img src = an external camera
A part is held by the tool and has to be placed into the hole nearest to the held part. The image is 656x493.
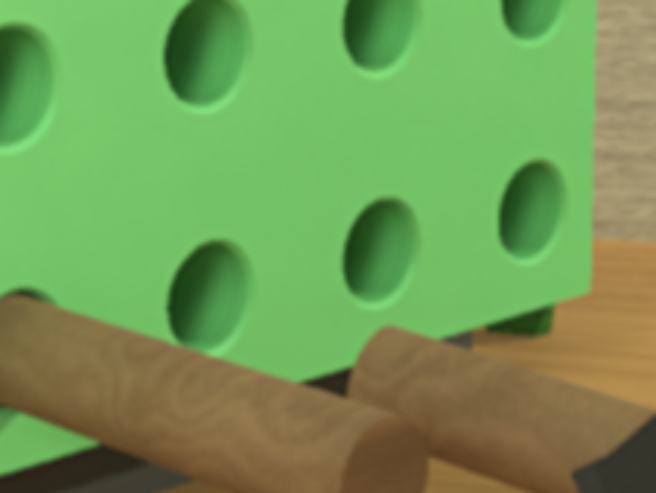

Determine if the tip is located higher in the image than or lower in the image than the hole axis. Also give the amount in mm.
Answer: lower, 5 mm

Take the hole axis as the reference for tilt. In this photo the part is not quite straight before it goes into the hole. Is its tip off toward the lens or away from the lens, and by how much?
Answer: Toward the lens, 11°

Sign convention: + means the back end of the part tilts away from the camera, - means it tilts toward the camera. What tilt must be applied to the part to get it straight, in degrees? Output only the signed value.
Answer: -11

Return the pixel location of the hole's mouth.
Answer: (211, 299)

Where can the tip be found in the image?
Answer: (378, 379)

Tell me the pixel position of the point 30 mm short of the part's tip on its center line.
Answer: (546, 436)

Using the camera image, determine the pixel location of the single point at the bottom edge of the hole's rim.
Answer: (196, 353)

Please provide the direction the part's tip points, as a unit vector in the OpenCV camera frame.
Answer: [-0.74, -0.20, 0.64]

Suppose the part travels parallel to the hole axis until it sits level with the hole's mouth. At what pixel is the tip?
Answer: (211, 328)

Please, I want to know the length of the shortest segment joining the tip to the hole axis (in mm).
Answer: 5 mm
